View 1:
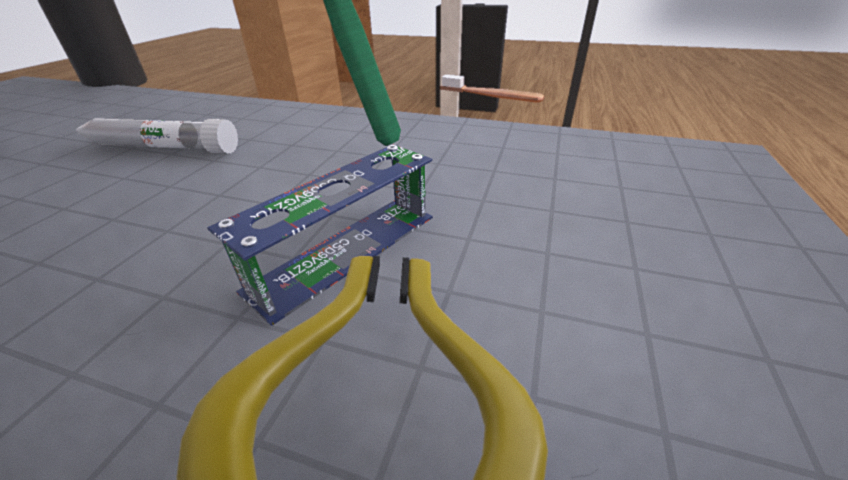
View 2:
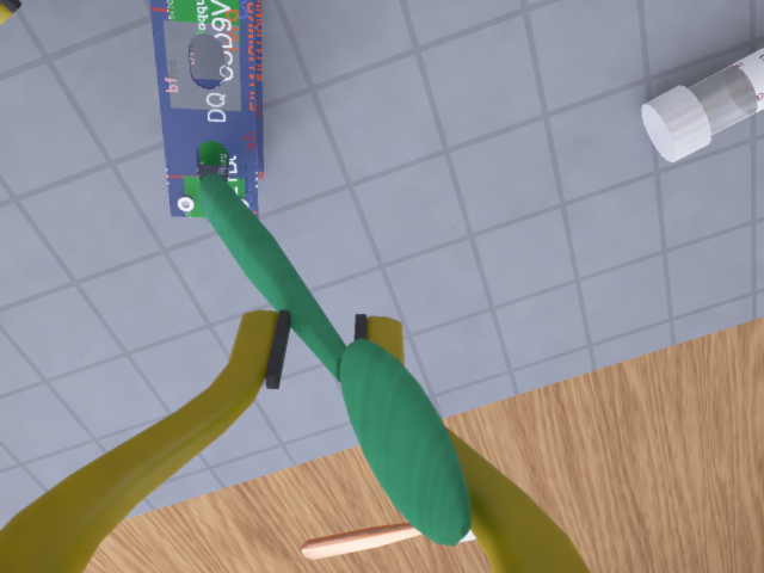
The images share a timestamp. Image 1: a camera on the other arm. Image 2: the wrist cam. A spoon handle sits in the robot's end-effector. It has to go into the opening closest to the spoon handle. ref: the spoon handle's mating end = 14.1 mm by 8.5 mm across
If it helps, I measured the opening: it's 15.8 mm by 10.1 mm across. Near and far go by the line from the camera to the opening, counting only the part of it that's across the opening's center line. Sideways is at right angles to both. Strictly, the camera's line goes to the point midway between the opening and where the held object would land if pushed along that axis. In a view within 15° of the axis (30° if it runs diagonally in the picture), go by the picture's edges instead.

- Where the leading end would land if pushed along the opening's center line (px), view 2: (213, 180)
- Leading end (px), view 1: (392, 142)
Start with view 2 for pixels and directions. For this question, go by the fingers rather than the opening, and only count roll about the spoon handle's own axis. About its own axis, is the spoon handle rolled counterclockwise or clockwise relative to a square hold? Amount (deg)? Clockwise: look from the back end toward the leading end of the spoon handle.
1.2° counterclockwise
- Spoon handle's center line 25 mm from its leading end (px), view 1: (372, 91)
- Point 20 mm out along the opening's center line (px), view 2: (204, 190)
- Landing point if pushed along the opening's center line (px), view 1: (393, 159)
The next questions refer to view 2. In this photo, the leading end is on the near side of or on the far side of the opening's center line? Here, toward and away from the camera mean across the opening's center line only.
Far side
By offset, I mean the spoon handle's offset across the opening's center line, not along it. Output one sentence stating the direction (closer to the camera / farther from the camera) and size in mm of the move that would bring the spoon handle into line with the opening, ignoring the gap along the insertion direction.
Move it 5.2 mm closer to the camera.
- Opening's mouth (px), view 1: (385, 162)
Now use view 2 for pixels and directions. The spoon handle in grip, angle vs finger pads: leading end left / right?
Left
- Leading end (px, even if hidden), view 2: (210, 191)
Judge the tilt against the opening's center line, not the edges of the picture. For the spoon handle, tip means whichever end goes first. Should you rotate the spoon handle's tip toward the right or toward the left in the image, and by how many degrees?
Toward the right, 18.6°
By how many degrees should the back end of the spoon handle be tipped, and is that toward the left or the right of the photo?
18.6°, toward the left.
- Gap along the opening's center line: 8.7 mm
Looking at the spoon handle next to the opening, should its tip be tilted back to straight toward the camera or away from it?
Its tip should be tilted back toward the camera.
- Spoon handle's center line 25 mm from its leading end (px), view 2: (232, 220)
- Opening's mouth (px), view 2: (213, 164)
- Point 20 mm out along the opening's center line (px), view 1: (381, 123)
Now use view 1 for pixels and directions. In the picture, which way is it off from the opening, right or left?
right
